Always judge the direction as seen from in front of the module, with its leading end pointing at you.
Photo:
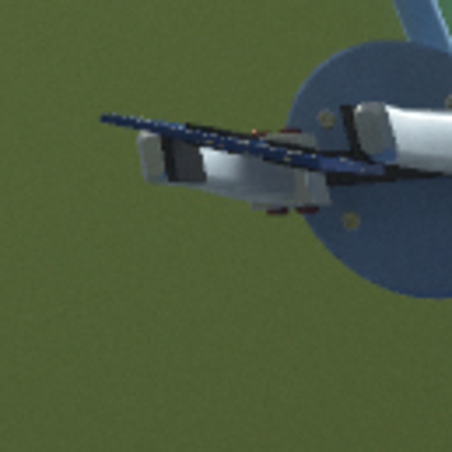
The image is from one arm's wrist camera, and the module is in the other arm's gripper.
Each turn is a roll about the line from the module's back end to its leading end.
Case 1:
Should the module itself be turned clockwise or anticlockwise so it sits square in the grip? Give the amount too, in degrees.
anticlockwise, 17 degrees
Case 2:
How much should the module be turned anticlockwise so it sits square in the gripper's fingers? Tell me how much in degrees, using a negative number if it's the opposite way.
+17
